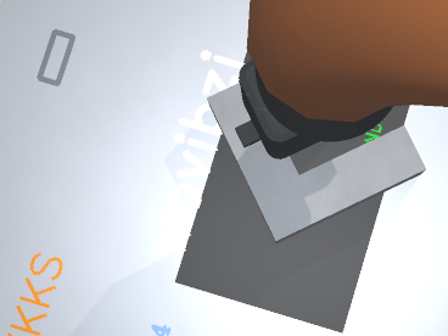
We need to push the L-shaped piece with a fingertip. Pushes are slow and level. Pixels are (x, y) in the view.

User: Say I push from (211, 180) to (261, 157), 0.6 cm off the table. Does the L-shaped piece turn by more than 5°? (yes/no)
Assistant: yes
